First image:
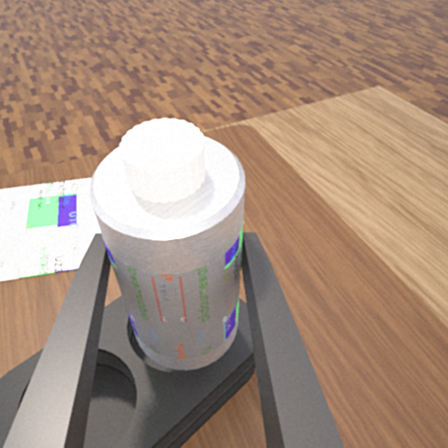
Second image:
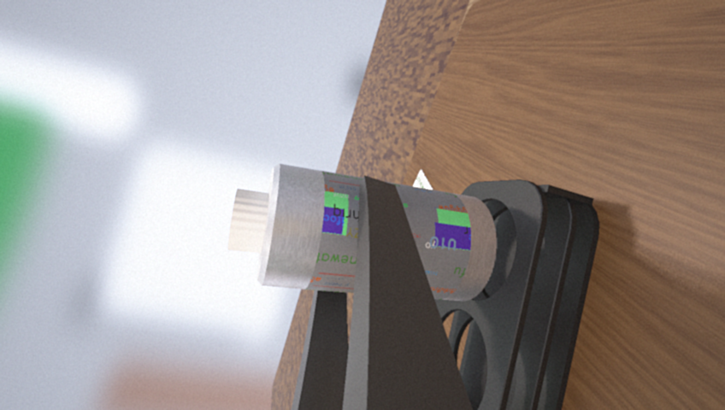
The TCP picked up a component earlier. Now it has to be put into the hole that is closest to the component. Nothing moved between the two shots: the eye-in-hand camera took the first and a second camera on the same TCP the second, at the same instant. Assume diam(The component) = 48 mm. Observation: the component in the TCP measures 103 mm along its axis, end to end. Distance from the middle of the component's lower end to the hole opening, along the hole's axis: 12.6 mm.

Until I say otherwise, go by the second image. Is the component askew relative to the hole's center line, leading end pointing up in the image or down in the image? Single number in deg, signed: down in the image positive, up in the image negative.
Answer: -5
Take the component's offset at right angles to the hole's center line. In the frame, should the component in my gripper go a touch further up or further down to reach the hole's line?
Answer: up
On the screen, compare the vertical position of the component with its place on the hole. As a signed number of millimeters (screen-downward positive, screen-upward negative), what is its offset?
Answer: +1 mm
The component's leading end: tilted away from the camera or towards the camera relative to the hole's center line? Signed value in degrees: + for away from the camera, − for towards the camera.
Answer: 1
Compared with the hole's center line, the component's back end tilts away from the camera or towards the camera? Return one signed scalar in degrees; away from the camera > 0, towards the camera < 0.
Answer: -1
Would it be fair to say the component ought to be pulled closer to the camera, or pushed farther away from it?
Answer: pushed
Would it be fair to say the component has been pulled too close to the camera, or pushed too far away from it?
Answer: pulled
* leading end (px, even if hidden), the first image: (186, 321)
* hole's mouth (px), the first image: (178, 323)
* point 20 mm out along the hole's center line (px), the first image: (176, 300)
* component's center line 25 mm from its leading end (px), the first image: (182, 292)
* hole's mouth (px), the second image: (480, 248)
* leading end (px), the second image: (465, 248)
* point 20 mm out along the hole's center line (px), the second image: (444, 240)
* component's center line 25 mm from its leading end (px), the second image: (417, 241)
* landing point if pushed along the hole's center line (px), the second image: (488, 253)
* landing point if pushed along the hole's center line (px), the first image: (186, 335)
